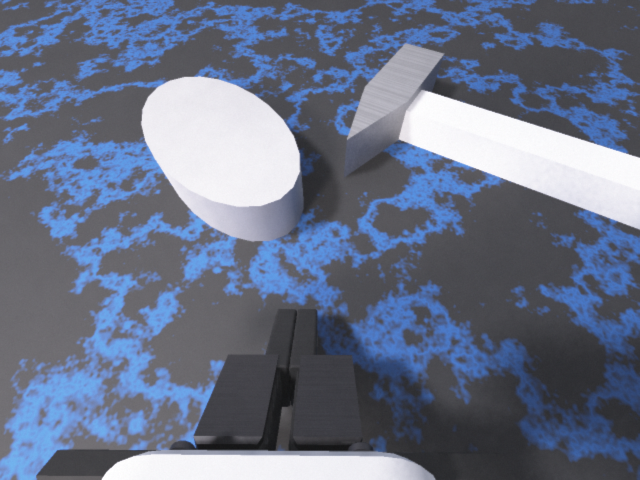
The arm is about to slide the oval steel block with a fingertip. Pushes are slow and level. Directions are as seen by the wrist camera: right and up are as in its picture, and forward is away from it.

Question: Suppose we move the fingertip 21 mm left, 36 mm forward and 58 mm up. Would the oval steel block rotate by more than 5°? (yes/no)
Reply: yes

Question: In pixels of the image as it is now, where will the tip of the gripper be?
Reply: [262, 190]

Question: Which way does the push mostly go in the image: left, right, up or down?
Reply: up

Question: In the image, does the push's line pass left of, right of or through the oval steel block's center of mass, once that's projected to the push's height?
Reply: Right of it
